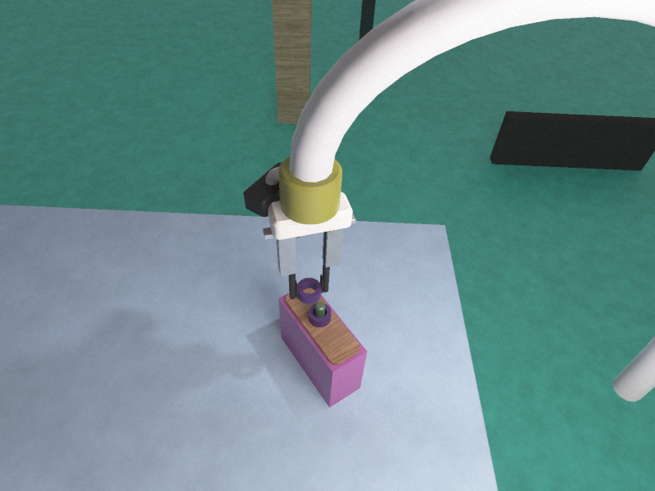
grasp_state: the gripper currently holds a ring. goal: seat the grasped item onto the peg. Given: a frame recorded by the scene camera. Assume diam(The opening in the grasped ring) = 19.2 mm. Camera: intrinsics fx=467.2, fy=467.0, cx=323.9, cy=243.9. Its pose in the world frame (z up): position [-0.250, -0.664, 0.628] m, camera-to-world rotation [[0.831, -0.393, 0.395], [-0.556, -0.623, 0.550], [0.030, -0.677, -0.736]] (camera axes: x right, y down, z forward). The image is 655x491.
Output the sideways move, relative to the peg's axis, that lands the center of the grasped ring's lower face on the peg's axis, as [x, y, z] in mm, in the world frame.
[15.4, -4.1, 0.0]
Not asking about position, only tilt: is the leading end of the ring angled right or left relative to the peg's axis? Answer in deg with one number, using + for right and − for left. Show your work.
Leading end at [309, 294]
10 mm back along its center line: [309, 289]
If it were straight, that would be at [309, 289]
The difference has a component of 0.0 px left
At about 0.79 px/mm, that's 0.0 / 0.79 = 0.0 mm
Its top leans asin(0.0 / 10) = 0° that way
=> 0
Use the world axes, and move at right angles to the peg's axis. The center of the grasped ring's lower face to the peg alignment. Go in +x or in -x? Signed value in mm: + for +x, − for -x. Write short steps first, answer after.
Move right ≈ 15.1 mm, along [0.83, -0.56, 0.00]
Move away from the camera ≈ 5.2 mm, along [0.56, 0.83, 0.00]
x: 15.1 × 0.83 + 5.2 × 0.56 = 15.4 mm
=> 15.4
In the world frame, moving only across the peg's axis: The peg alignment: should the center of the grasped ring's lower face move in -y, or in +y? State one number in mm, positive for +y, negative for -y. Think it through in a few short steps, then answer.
Move right ≈ 15.1 mm, along [0.83, -0.56, 0.00]
Move away from the camera ≈ 5.2 mm, along [0.56, 0.83, 0.00]
y: 15.1 × -0.56 + 5.2 × 0.83 = -4.1 mm
=> -4.1
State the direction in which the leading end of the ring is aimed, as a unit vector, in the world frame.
[0.00, 0.00, -1.00]
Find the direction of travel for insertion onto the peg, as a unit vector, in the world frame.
[0.00, 0.00, -1.00]
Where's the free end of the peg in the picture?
[320, 305]
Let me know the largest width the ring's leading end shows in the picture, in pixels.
24
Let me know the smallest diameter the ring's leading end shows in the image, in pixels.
20
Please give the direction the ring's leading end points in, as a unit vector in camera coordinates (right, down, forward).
[-0.03, 0.68, 0.74]
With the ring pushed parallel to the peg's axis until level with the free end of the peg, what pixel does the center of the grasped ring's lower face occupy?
[308, 308]
